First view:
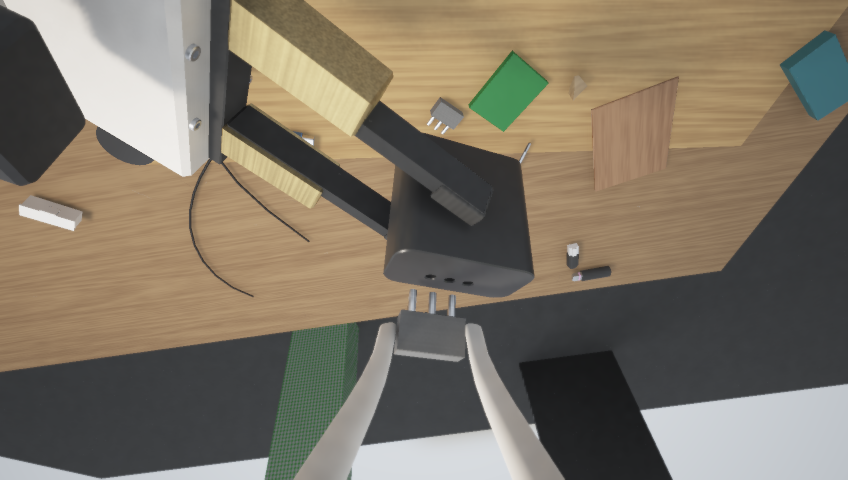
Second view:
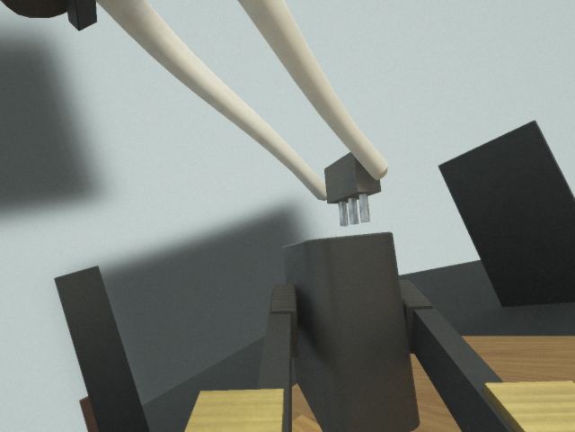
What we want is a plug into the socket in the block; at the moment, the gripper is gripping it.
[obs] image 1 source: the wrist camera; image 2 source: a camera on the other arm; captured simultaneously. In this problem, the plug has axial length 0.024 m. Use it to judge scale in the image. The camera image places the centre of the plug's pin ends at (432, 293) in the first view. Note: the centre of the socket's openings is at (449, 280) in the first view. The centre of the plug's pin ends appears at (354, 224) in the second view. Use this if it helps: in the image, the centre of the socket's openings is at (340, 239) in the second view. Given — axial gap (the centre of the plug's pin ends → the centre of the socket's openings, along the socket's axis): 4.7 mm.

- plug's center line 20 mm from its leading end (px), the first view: (429, 343)
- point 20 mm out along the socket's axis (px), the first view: (449, 330)
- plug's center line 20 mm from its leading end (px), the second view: (349, 171)
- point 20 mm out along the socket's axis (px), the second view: (333, 188)
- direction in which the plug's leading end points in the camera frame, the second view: [0.08, 0.99, -0.10]
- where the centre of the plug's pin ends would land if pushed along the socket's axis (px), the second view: (356, 237)
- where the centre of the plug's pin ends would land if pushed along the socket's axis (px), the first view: (433, 282)
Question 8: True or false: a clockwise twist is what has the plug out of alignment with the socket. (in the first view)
False
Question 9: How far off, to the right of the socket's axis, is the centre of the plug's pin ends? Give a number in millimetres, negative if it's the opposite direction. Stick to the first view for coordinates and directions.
-6.5
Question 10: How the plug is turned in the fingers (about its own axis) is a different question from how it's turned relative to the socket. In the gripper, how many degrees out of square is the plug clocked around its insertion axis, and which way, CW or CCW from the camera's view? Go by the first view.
12° CW
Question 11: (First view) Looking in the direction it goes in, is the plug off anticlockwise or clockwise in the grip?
clockwise
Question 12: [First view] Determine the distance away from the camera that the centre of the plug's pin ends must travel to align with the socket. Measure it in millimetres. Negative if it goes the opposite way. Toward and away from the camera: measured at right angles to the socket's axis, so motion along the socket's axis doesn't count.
-2.2
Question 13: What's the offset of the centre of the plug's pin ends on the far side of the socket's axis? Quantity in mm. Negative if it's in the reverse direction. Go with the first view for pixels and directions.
+2.2
